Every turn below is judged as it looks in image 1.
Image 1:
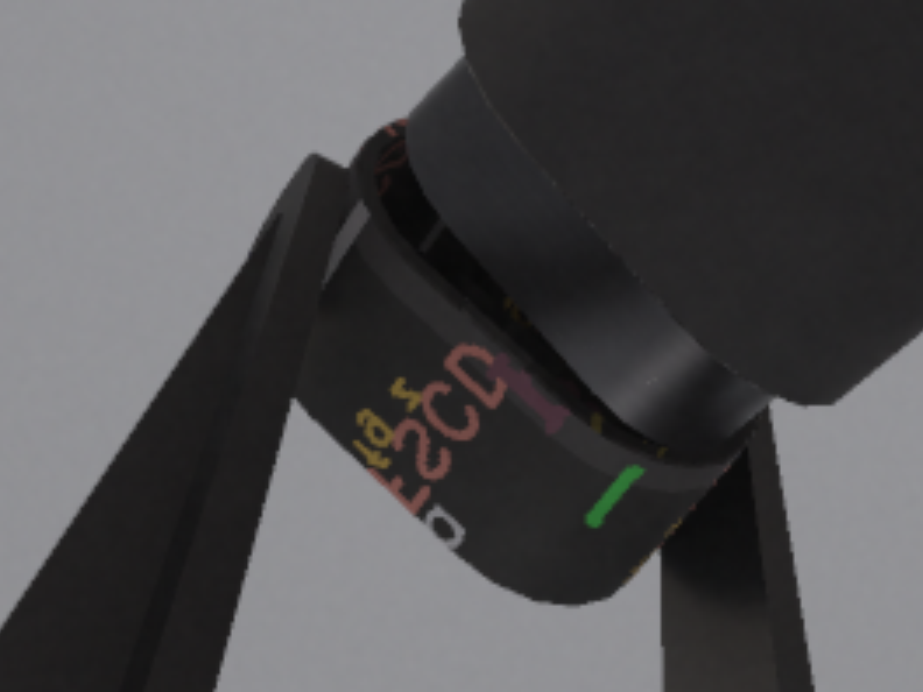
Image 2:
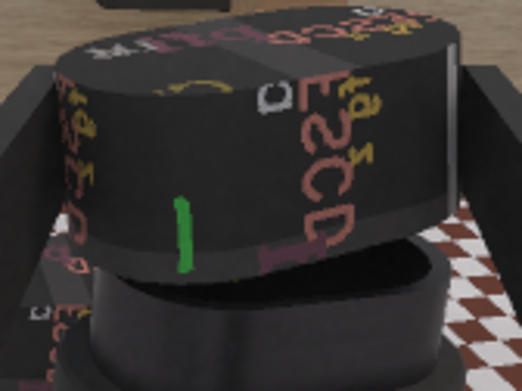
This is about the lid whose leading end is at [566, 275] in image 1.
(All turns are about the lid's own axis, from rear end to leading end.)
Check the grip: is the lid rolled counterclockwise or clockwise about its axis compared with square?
clockwise
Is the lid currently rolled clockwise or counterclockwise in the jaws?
clockwise
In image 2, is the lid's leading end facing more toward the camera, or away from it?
away
